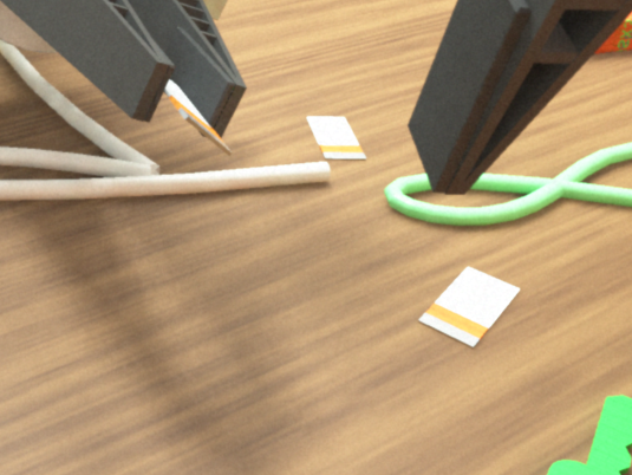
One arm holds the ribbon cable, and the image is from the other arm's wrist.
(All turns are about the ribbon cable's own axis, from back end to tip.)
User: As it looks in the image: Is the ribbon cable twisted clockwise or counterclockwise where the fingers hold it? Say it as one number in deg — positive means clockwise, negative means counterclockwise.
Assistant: 22
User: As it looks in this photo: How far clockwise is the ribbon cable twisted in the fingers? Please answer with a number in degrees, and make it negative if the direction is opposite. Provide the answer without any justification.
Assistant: 22
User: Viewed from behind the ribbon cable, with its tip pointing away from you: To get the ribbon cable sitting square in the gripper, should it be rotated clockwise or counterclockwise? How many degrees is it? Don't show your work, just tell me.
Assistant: Clockwise, 22 deg
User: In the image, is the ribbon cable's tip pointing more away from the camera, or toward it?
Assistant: Toward
